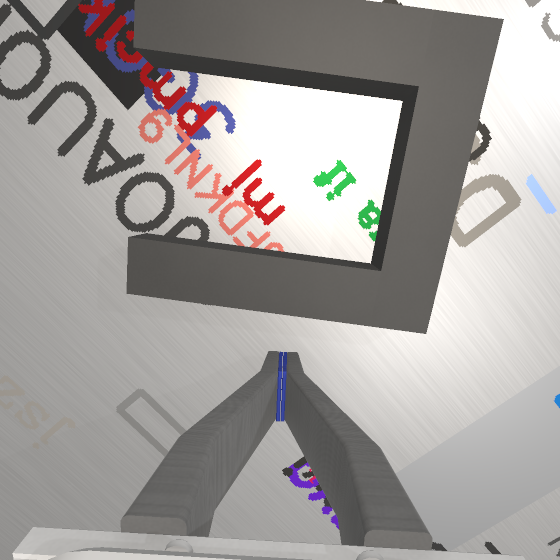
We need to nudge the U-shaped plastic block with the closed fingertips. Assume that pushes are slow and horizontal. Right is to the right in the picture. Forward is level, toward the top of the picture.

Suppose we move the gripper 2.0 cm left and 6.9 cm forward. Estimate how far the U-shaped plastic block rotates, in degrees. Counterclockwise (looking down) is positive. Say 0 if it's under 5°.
-22

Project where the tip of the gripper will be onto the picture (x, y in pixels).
[233, 216]

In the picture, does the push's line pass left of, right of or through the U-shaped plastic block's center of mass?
Left of it
